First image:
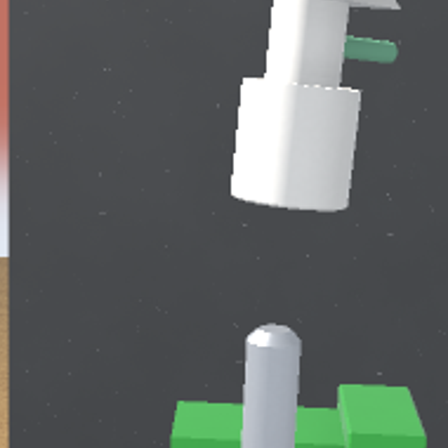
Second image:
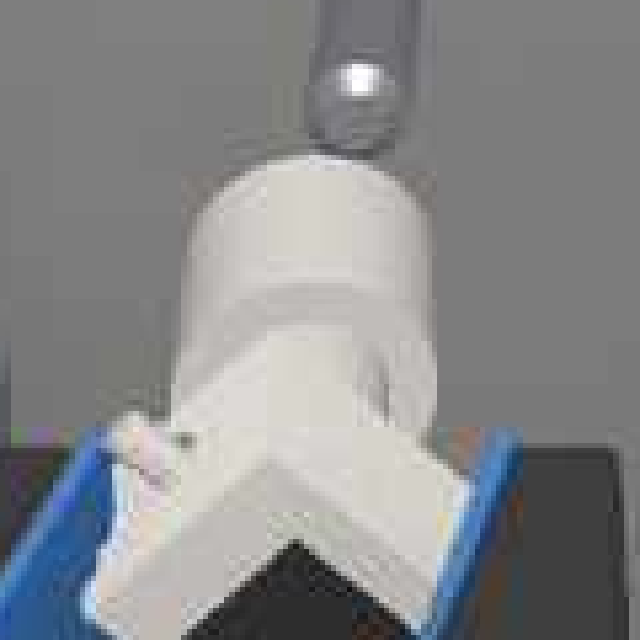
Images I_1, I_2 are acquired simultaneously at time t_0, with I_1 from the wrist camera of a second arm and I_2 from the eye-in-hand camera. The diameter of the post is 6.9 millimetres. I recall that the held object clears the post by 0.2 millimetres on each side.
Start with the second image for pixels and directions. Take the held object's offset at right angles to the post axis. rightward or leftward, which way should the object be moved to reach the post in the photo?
rightward
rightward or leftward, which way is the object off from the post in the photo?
leftward
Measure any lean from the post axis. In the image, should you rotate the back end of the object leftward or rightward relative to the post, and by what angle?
Leftward, 4°
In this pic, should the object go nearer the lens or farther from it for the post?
Nearer
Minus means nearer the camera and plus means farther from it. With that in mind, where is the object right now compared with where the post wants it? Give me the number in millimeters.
+1 mm
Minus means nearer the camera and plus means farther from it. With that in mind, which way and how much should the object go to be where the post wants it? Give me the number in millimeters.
-1 mm
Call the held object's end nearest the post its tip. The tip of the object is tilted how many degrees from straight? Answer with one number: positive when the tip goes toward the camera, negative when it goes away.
+2°
